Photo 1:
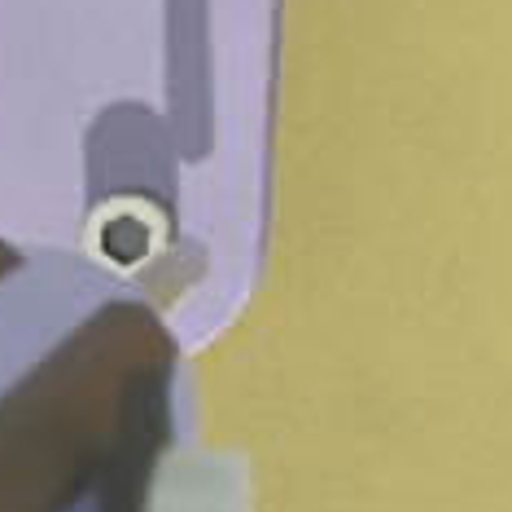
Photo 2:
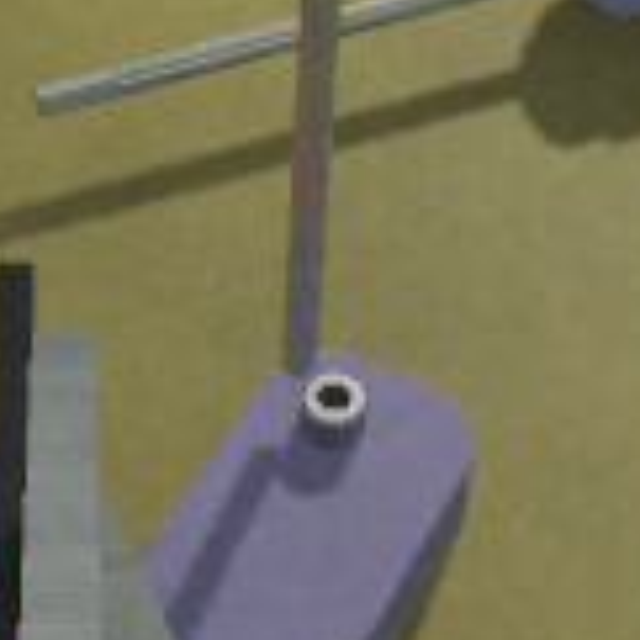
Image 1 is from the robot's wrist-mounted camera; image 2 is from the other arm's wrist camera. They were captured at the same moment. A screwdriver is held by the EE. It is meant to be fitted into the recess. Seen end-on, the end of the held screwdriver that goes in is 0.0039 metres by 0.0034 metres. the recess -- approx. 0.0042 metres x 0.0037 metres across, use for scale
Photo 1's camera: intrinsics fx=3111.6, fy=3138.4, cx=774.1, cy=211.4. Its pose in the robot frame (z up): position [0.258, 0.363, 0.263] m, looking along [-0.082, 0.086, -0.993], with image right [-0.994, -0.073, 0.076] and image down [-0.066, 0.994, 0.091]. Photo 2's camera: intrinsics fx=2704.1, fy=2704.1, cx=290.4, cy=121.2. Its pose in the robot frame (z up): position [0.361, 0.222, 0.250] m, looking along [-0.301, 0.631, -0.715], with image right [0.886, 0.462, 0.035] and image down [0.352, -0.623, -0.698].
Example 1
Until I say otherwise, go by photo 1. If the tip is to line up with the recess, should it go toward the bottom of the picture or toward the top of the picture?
up
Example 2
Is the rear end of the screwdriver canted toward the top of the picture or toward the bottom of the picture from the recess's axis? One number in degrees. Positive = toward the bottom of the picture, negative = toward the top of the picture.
0
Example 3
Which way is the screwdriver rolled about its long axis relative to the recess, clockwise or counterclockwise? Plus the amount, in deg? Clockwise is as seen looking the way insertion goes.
2° counterclockwise
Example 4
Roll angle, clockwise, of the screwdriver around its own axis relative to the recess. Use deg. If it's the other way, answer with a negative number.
-2
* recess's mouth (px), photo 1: (125, 239)
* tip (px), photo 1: (187, 259)
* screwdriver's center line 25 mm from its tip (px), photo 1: (146, 298)
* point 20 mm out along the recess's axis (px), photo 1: (88, 268)
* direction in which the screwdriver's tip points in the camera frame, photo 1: [-0.08, -0.09, 0.99]
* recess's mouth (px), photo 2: (334, 396)
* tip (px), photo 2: (299, 367)
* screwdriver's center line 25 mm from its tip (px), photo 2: (308, 212)
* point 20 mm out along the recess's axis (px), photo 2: (343, 274)
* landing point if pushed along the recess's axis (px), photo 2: (299, 372)
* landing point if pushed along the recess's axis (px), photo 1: (188, 258)
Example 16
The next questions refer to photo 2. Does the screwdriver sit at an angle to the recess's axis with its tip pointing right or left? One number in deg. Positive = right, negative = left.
0
